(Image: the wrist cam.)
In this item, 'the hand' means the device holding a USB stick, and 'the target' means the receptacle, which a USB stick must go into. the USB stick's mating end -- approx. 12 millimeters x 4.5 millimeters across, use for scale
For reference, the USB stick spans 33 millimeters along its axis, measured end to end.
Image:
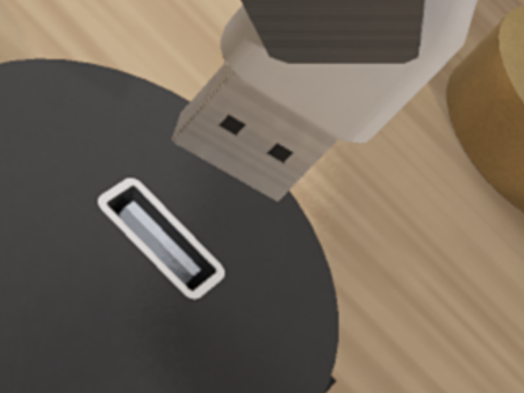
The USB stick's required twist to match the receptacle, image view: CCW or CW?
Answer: CW

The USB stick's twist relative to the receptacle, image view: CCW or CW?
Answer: CCW

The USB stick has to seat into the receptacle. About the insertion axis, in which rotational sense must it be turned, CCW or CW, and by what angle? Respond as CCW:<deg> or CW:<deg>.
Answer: CW:25

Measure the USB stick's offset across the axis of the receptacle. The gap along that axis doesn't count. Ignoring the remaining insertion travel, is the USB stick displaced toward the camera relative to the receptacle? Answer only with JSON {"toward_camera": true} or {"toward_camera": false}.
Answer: {"toward_camera": false}
